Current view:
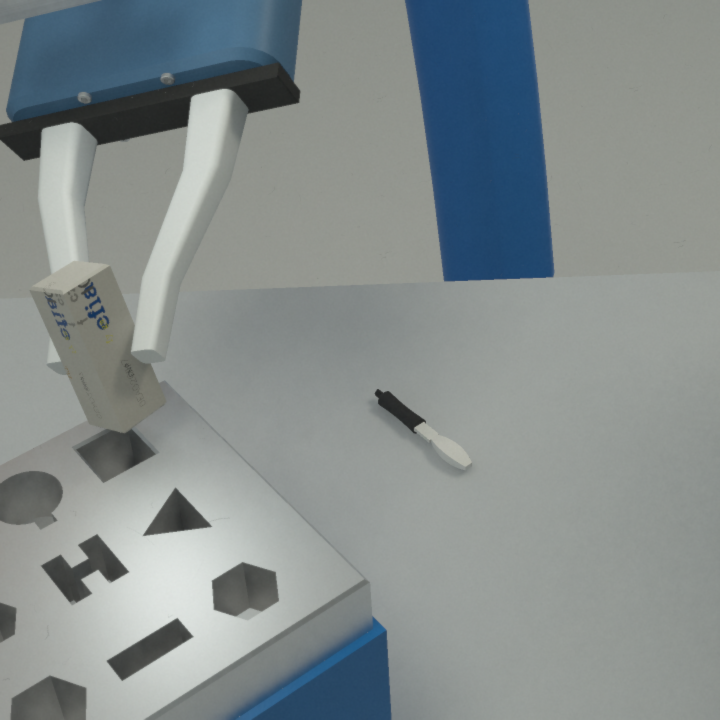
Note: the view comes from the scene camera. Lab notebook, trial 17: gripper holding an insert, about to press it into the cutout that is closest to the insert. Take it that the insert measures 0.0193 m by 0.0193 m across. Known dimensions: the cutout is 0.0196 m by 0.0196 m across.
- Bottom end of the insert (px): (129, 415)
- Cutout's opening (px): (115, 449)
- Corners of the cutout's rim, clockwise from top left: (75, 447), (125, 420), (155, 452), (104, 480)
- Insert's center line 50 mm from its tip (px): (71, 283)
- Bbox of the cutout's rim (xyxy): [75, 420, 155, 480]
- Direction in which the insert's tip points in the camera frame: [0.29, 0.86, 0.43]
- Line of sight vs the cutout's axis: 46°
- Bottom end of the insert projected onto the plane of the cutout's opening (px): (134, 439)
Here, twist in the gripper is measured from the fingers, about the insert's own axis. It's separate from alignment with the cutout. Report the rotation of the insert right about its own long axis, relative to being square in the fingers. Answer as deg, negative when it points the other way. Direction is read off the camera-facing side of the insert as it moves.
-25
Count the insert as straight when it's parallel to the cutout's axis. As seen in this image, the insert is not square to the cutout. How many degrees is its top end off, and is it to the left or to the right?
10 degrees, to the left
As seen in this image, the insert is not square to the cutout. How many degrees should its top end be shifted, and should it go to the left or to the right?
10 degrees, to the right
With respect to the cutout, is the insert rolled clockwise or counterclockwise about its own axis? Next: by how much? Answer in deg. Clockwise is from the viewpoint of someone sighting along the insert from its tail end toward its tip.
Counterclockwise, 13°
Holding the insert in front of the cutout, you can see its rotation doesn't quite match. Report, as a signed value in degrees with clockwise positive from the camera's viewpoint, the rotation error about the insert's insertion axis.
-13 degrees
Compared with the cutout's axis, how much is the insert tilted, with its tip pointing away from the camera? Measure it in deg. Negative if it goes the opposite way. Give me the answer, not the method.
-18
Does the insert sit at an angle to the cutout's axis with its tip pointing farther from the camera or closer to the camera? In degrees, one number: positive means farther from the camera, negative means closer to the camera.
-18
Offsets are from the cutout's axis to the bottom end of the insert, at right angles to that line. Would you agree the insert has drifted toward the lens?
No
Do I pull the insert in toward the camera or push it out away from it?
Pull it in toward the camera, 2.8 mm.
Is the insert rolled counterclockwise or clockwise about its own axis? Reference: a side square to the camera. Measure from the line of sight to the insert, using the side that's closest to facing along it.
Counterclockwise
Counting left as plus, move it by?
6.8 mm
